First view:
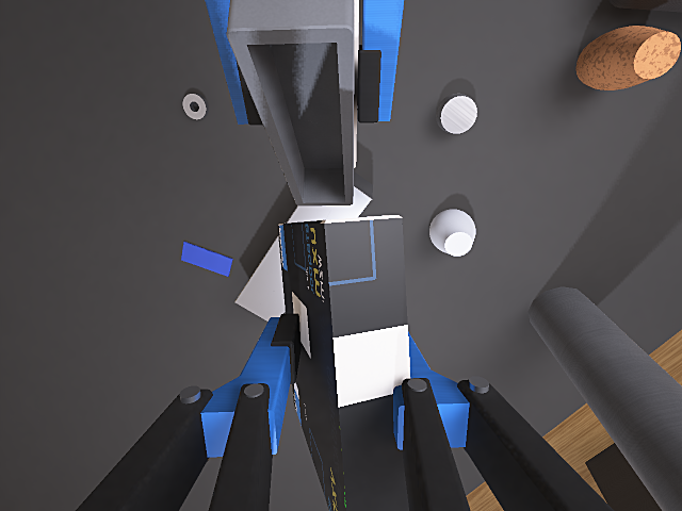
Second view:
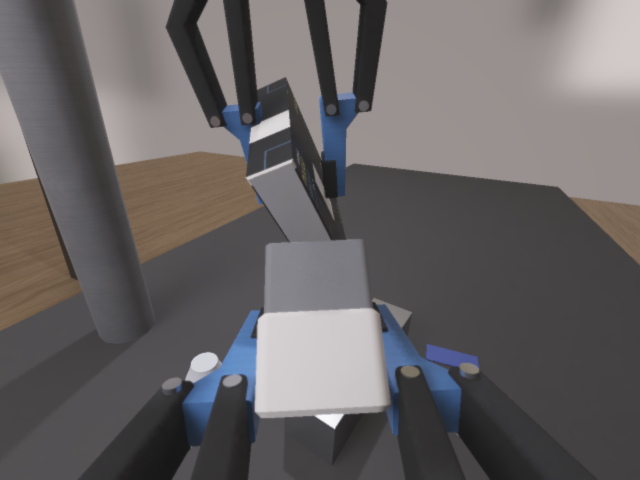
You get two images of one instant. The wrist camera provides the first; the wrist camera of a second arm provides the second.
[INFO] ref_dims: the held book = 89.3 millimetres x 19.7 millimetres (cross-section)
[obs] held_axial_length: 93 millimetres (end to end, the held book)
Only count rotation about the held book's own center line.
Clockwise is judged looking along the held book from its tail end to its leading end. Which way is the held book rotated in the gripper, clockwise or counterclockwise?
Clockwise
